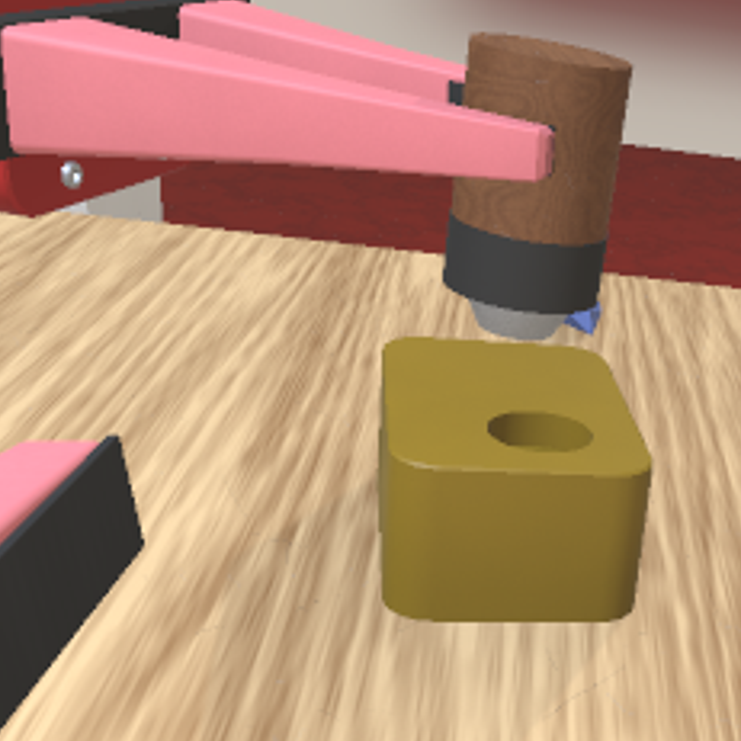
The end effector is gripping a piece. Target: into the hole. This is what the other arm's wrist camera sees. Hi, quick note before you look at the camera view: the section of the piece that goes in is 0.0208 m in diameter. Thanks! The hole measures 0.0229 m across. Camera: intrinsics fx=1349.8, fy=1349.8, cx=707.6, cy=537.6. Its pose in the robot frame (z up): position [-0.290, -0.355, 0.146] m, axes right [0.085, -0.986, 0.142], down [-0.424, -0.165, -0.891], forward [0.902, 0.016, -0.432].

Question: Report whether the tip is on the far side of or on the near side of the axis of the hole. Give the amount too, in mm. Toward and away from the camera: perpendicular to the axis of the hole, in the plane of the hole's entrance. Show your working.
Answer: Tip at (515, 327), hole at (540, 431)
Gap along the axis ≈ 22.1 mm
Pushed straight in, it lands at (507, 425)
Its miss has a component of 2.9 px to the far side
Scale that way ≈ 1.74 px/mm
Offset = 2.9 / 1.74 = 1.7 mm
So: Far side, 1.7 mm

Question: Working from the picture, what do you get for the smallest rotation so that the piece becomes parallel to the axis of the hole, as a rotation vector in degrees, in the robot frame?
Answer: [-2, -1, 0]

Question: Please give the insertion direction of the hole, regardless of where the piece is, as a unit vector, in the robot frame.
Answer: [0.00, 0.00, -1.00]

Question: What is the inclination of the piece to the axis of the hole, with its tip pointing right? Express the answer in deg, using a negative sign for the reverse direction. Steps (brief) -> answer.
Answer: Tip at (515, 327)
50 mm back along its center line: (548, 80)
If it were straight, that would be at (536, 79)
The difference has a component of 11.6 px right
At about 5.24 px/mm, that's 11.6 / 5.24 = 2.2 mm
Its top leans asin(2.2 / 50) = 3° that way, so its tip points left
So: -3

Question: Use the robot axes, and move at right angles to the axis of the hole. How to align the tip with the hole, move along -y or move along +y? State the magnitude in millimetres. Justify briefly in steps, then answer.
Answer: Move right ≈ 7.1 mm, along [0.17, -0.98, 0.00]
Move to the far side ≈ -1.7 mm, along [0.98, 0.17, 0.00]
y: 7.1 × -0.98 + -1.7 × 0.17 = -7.2 mm
So: -y, 7.2 mm

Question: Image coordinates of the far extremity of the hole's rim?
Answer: (541, 412)

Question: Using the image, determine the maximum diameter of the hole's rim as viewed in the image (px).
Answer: 107 px

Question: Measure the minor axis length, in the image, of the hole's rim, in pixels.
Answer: 40 px

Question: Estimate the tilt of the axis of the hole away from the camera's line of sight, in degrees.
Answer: 68 degrees

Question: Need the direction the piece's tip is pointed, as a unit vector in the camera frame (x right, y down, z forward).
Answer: [-0.18, 0.89, 0.42]

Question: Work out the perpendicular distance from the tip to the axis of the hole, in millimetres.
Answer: 7.3 mm
